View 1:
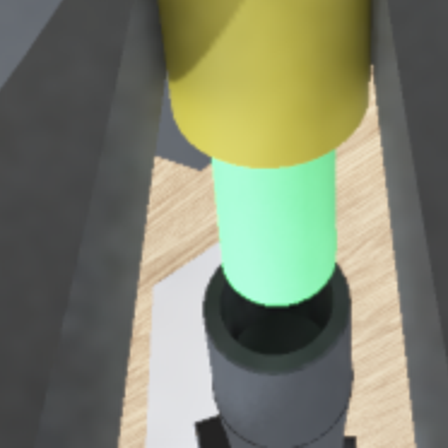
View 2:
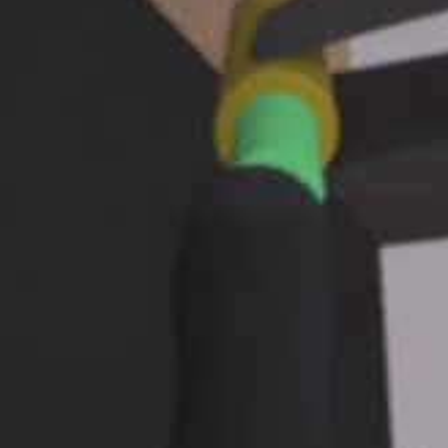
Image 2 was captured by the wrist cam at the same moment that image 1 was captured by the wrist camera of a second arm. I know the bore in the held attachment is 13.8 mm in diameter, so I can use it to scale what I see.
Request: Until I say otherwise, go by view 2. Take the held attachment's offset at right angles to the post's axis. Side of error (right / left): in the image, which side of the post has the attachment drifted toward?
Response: Left
